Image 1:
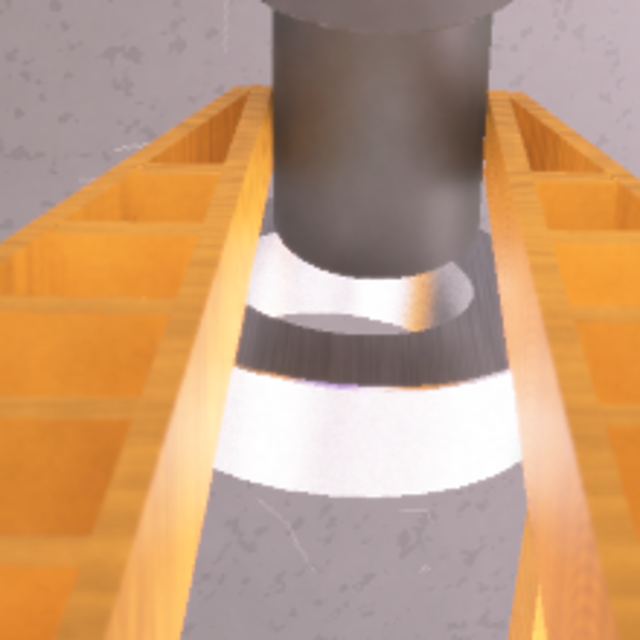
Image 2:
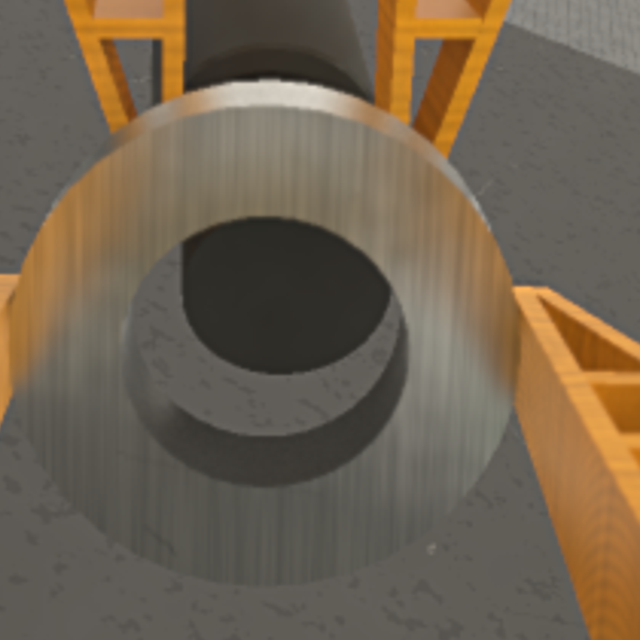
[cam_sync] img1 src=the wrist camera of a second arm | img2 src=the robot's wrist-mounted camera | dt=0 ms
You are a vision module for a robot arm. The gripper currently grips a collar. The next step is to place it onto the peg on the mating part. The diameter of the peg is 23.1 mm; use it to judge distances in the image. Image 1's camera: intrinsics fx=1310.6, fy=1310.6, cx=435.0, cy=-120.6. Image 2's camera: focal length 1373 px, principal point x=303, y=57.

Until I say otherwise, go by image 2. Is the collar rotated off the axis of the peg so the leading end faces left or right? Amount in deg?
right, 3 deg

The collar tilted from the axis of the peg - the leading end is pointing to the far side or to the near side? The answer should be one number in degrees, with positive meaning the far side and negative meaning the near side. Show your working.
If it were straight, the collar would be seen about 37° from end-on
It's seen about 22° from end-on
Its tail end leans 37 - 22 = 15° to the near side, so its leading end points to the far side
=> 15

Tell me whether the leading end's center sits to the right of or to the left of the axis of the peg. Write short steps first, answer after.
Leading end at x=266, y=312, peg at x=287, y=291
Gap along the axis ≈ 6.9 mm
Pushed straight on, it lands at x=262, y=273
Its miss has a component of 23.1 px left
Scale that way ≈ 9.17 px/mm
Offset = 23.1 / 9.17 = 2.5 mm
=> left

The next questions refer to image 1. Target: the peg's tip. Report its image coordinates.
x=376, y=212

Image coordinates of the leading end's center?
x=349, y=276

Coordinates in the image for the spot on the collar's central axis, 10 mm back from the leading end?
x=339, y=361

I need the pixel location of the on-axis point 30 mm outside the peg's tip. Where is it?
x=370, y=420

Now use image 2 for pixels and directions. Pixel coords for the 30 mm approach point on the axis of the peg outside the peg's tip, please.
x=314, y=490

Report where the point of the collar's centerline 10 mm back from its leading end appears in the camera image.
x=265, y=351

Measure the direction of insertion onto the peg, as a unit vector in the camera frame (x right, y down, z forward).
[-0.09, -0.45, 0.89]

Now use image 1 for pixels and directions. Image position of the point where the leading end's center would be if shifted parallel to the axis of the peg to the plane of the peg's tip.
x=350, y=225
